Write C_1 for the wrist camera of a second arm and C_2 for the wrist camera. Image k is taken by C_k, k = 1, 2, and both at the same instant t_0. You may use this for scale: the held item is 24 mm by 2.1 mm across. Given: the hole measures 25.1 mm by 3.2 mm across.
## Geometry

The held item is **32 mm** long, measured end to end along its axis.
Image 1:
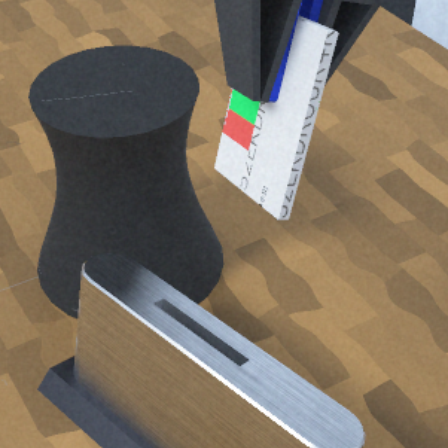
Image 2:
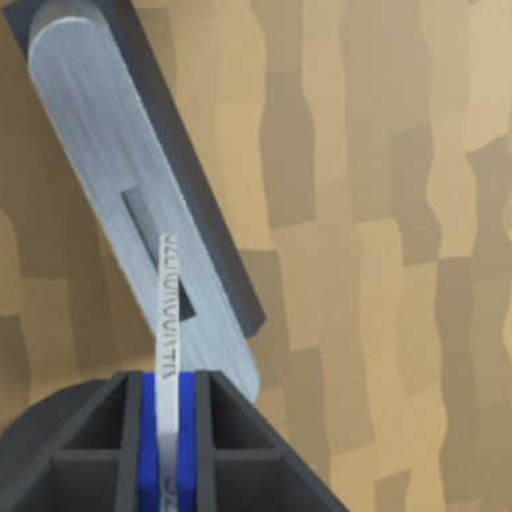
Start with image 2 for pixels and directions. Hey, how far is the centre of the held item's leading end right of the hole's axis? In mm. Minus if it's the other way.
-0.9
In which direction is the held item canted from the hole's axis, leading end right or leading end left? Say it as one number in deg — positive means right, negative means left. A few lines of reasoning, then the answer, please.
Leading end at (170, 316)
30 mm back along its center line: (168, 461)
If it were straight, that would be at (202, 430)
The difference has a component of 41.7 px left
At about 9.53 px/mm, that's 41.7 / 9.53 = 4.4 mm
Its tail end leans asin(4.4 / 30) = 8° that way, so its leading end points right
So: 8
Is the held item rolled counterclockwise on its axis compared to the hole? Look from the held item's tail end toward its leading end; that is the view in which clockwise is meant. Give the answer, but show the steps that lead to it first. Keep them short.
Across its leading end, its midline runs from (162, 316) to (178, 316)
Matched to the hole, that would run from (162, 319) to (177, 313)
So it's rolled about 21° clockwise
So: No
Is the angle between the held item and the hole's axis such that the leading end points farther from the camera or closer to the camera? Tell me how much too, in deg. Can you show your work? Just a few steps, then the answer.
Leading end at (170, 316)
30 mm back along its center line: (168, 461)
If it were straight, that would be at (202, 430)
The difference has a component of 22.6 px farther from the camera
At about 8.26 px/mm, that's 22.6 / 8.26 = 2.7 mm
Its tail end leans asin(2.7 / 30) = 5° that way, so its leading end points closer to the camera
So: Closer, 5°
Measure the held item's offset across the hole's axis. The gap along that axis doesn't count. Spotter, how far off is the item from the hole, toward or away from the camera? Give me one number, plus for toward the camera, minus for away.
+5.0 mm
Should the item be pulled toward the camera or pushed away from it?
pushed
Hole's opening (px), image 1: (199, 330)
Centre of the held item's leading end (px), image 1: (249, 193)
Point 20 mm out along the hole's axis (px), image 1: (214, 251)
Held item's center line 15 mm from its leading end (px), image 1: (268, 113)
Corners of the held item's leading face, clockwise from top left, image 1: (214, 169), (223, 169), (288, 220), (278, 220)
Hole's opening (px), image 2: (159, 255)
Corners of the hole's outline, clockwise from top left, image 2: (119, 192), (137, 184), (197, 315), (179, 323)
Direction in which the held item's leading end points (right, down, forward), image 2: [0.05, -0.49, 0.87]
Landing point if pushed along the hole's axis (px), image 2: (145, 230)
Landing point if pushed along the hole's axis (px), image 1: (218, 343)
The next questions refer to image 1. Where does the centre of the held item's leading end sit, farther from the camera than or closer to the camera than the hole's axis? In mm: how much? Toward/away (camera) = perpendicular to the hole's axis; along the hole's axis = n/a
Closer, 2.8 mm
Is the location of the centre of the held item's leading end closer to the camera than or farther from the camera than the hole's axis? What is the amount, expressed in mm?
Closer, 2.8 mm
